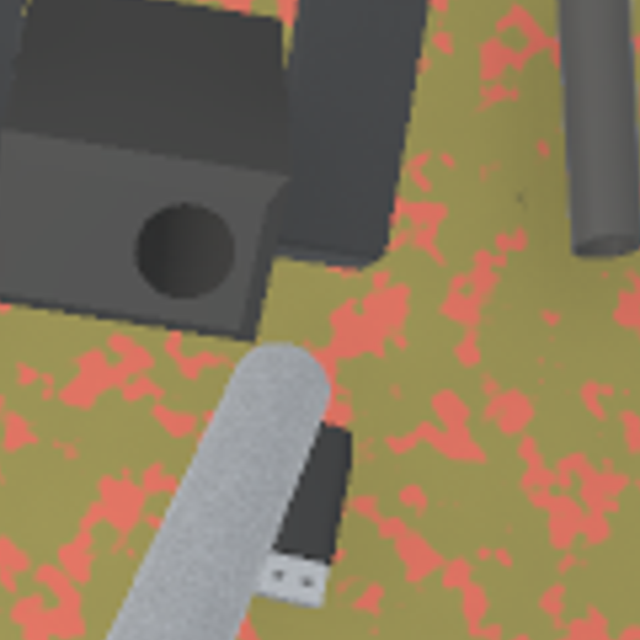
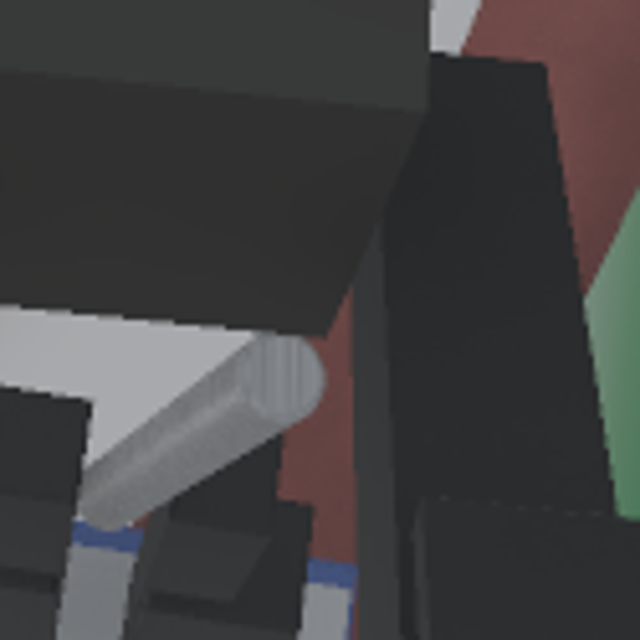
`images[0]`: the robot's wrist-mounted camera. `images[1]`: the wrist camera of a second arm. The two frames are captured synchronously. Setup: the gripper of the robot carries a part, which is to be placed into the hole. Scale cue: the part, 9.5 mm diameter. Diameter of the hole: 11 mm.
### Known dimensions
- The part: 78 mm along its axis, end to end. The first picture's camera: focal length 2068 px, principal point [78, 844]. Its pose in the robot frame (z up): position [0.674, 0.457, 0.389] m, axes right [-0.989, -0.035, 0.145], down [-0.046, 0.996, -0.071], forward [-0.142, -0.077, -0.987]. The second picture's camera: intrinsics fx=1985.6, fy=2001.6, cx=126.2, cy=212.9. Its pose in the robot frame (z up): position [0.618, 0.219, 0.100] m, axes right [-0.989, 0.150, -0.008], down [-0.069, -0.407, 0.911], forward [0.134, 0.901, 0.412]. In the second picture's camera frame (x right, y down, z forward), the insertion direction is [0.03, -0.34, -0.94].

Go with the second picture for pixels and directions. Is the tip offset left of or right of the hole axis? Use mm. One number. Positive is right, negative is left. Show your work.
Tip at [283, 374], hole at [214, 231]
Gap along the axis ≈ 32.5 mm
Pushed straight in, it lands at [322, 274]
Its miss has a component of 115.7 px right
Scale that way ≈ 11.63 px/mm
Offset = 115.7 / 11.63 = 9.9 mm
=> 9.9

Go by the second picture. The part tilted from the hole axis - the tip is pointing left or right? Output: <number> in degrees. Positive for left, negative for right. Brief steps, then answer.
Tip at [283, 374]
50 mm back along its center line: [157, 461]
If it were straight, that would be at [242, 479]
The difference has a component of 87.1 px left
At about 8.03 px/mm, that's 87.1 / 8.03 = 10.8 mm
Its tail end leans asin(10.8 / 50) = 12° that way, so its tip points right
=> -12

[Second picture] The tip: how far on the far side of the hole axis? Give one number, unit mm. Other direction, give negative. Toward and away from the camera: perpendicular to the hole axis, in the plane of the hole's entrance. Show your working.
The second picture: tip at [283, 374], hole at [214, 231]
The first picture: tip at [282, 384], hole at [184, 252]
Let g be the gap along the axis, d the offset away from the second picture's camera, and s the offset to the right in the second picture
s ≈ 9.9 mm
In the second picture it looks 12.6 mm out along the axis: 0.34 g - 0.94 d + 0.08 s = 12.6
In the first picture it looks 12.1 mm out along the axis: 0.41 g + 0.91 d - 0.05 s = 12.1
Solving: g = 32.5 mm, d = -0.8 mm
=> -0.8
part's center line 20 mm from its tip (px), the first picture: [239, 485]
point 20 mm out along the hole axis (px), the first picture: [182, 336]
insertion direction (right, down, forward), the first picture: [0.05, -0.65, 0.76]
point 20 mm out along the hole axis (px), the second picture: [200, 300]
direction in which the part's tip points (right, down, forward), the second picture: [0.24, -0.29, -0.93]
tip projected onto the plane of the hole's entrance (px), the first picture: [276, 240]
